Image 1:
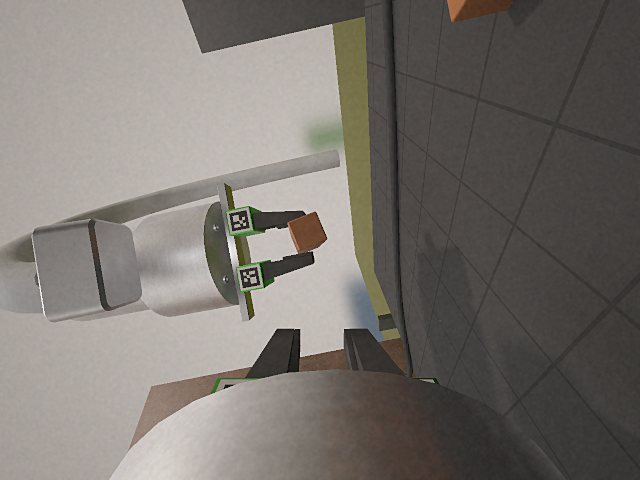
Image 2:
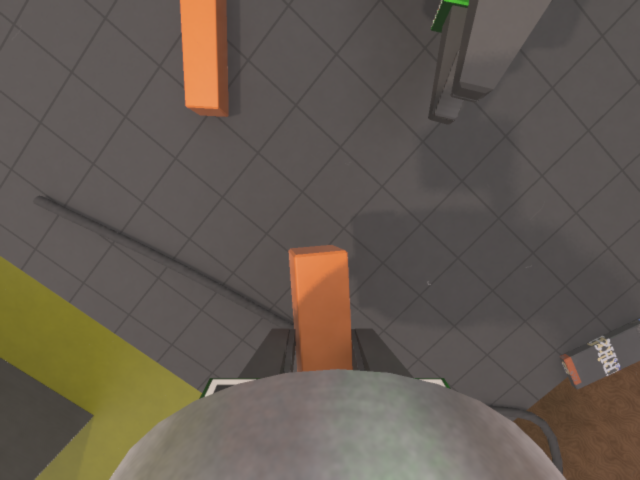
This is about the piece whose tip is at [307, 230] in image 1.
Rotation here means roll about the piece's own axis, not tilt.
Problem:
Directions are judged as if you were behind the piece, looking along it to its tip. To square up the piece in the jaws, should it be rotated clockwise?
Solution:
no
